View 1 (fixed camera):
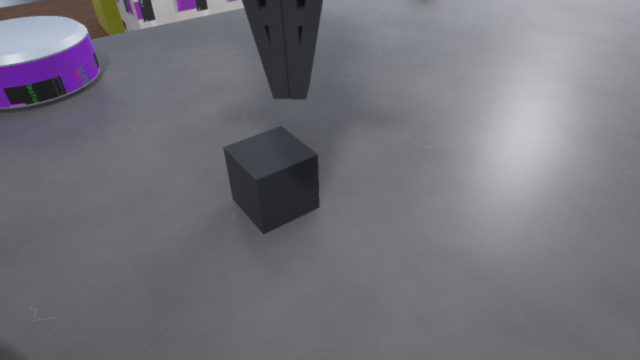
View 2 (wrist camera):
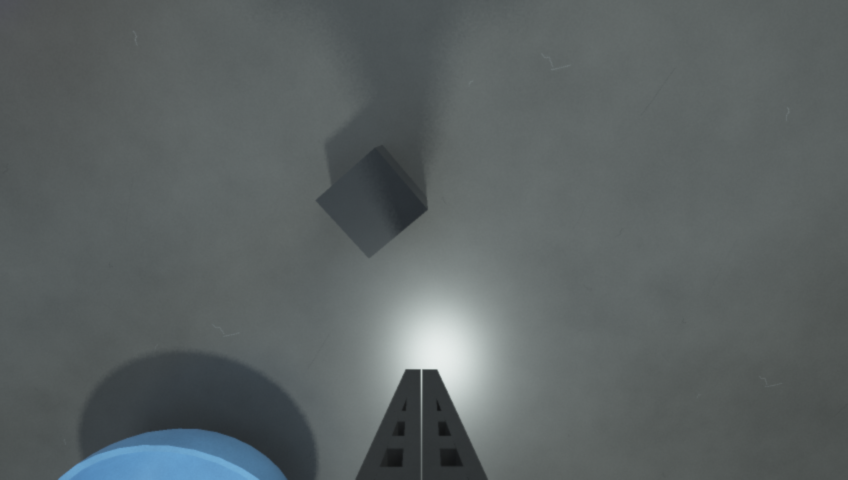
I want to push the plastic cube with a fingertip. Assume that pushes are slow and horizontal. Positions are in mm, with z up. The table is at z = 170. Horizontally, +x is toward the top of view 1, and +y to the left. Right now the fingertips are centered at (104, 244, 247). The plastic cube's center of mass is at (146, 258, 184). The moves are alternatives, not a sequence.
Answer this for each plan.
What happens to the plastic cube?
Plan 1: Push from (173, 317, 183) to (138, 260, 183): It slides, and turns counterclockwise by about 45° (seen from above).
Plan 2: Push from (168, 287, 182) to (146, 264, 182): It slides, and turns counterclockwise by about 30° (seen from above).
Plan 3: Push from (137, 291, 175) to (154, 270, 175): It slides, and turns clockwise by about 40° (seen from above).
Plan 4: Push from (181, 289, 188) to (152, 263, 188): It slides along with almost no turn.
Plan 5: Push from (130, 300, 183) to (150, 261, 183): It slides, and turns clockwise by about 40° (seen from above).
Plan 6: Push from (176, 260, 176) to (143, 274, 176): It slides, and turns counterclockwise by about 40° (seen from above).
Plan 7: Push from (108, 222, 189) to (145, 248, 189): It slides, and turns counterclockwise by about 25° (seen from above).
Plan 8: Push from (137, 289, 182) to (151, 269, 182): It slides, and turns clockwise by about 35° (seen from above).
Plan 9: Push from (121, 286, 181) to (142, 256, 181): It slides, and turns counterclockwise by about 35° (seen from above).
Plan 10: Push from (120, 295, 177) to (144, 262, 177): It slides along with almost no turn.
